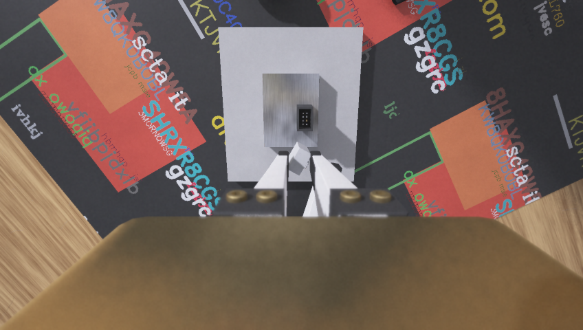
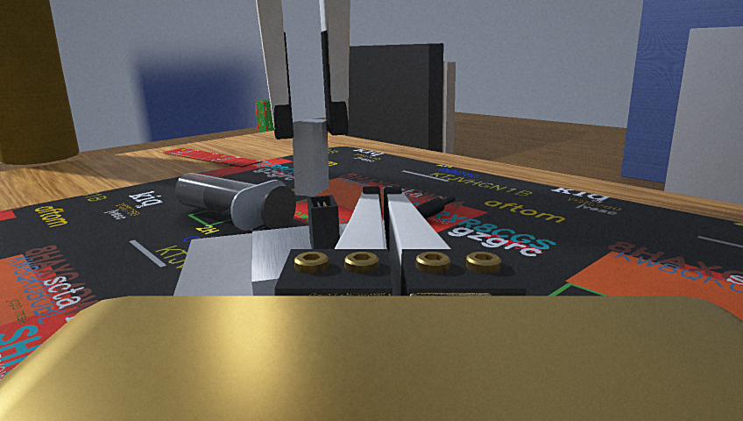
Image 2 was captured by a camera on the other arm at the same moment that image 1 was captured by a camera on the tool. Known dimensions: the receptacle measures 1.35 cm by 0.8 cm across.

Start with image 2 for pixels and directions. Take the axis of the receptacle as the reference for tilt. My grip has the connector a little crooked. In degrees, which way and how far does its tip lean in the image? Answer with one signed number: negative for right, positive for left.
2°

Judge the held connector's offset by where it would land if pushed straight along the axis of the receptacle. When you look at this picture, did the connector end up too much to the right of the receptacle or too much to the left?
left

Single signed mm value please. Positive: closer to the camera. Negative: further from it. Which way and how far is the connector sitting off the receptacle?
20.9

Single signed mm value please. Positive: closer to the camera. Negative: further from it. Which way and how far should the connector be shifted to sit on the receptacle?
-20.9

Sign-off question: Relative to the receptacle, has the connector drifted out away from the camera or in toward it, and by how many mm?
In toward the camera, 20.9 mm
